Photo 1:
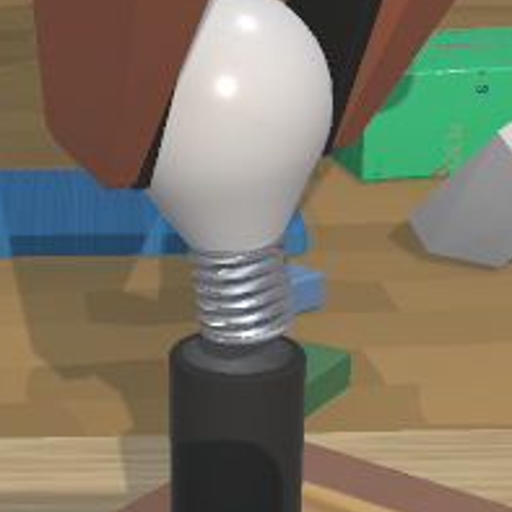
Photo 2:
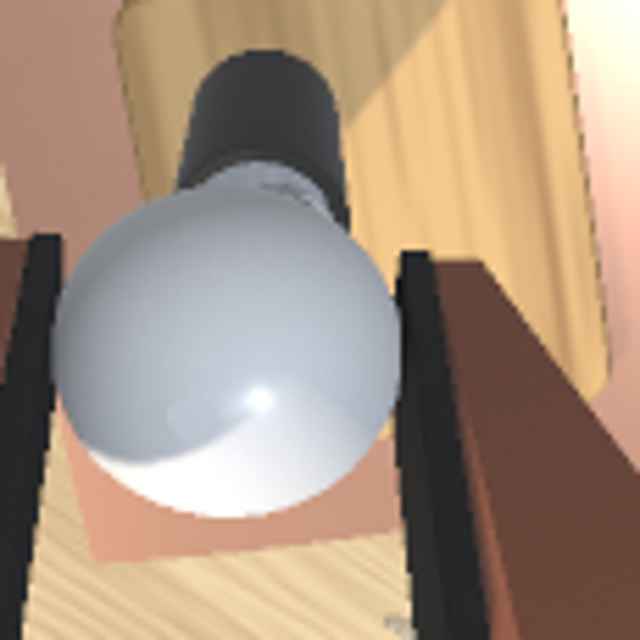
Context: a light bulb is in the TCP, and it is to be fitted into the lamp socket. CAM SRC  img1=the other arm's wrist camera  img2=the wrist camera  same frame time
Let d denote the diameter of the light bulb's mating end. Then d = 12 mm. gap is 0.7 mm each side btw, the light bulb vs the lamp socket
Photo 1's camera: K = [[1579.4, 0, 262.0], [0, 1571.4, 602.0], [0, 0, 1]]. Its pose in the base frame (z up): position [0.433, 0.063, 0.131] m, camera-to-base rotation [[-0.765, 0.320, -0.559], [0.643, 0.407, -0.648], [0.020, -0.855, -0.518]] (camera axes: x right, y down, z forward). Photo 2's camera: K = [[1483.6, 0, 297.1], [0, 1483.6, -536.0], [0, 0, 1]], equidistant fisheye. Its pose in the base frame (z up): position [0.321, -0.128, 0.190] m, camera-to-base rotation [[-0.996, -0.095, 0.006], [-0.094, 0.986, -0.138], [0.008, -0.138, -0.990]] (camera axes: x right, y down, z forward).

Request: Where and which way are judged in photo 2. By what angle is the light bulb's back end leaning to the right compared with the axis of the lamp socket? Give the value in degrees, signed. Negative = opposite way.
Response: -7
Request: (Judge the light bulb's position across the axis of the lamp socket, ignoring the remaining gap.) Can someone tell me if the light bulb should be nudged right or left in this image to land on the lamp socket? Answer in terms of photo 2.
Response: It should be nudged left.
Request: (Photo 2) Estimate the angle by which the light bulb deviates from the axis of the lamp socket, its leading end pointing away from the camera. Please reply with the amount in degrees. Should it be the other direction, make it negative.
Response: 3
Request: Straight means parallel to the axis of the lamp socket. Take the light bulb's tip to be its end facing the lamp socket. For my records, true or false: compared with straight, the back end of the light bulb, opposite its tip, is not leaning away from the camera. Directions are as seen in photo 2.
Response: True
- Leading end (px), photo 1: [247, 326]
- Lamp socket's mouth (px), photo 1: [237, 352]
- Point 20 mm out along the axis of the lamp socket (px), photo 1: [240, 189]
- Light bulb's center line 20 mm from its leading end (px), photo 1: [226, 164]
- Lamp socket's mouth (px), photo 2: [259, 228]
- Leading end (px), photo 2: [276, 240]
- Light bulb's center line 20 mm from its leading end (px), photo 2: [241, 318]
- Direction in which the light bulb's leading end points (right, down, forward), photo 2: [0.12, 0.20, 0.97]
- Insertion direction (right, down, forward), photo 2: [-0.01, 0.14, 0.99]
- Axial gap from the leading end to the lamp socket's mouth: 2.9 mm
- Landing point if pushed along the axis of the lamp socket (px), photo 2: [276, 229]
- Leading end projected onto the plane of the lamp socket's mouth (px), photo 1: [247, 348]
